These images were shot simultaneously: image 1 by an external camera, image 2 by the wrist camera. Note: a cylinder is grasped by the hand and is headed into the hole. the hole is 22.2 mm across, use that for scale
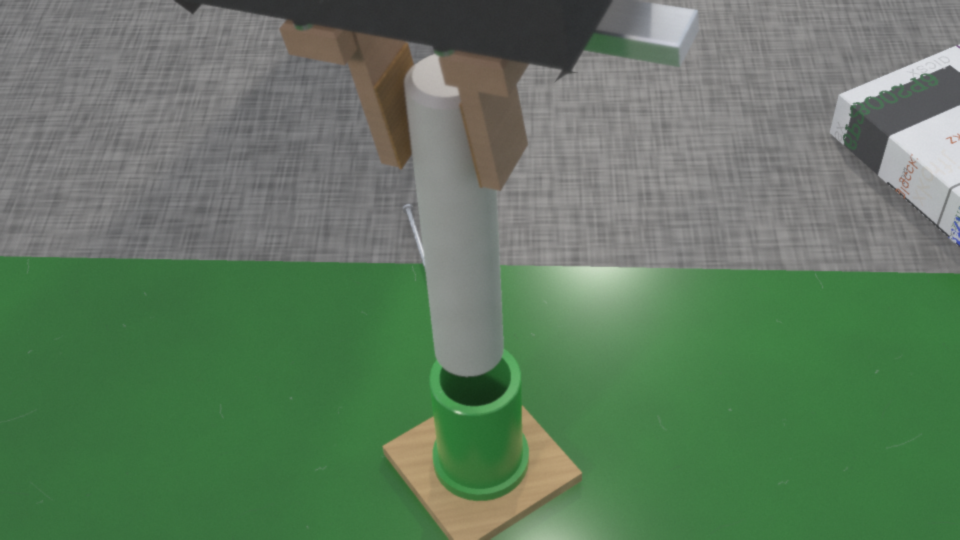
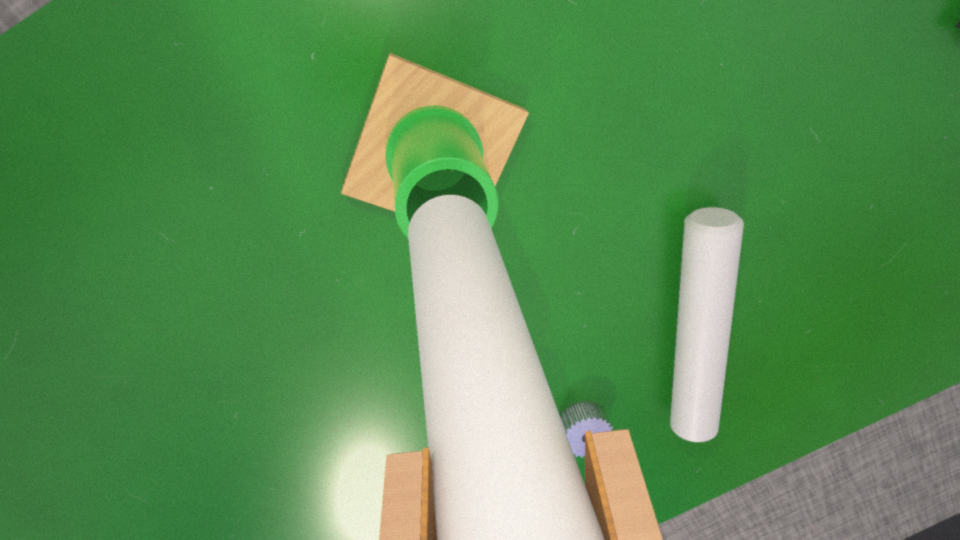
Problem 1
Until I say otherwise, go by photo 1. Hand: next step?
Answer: Move the cylinder 1.2 mm to the right. Then push it straight in.
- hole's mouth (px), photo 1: (475, 376)
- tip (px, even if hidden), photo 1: (469, 352)
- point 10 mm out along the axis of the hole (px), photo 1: (473, 356)
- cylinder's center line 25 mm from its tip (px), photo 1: (465, 298)
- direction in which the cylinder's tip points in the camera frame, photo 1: [0.04, 0.67, 0.74]
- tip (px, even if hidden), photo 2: (448, 229)
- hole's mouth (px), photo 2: (447, 208)
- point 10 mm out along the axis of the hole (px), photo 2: (451, 223)
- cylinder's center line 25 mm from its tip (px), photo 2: (459, 277)
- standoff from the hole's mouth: 12.2 mm
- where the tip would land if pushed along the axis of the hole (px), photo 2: (444, 210)
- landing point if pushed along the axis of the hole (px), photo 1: (471, 377)
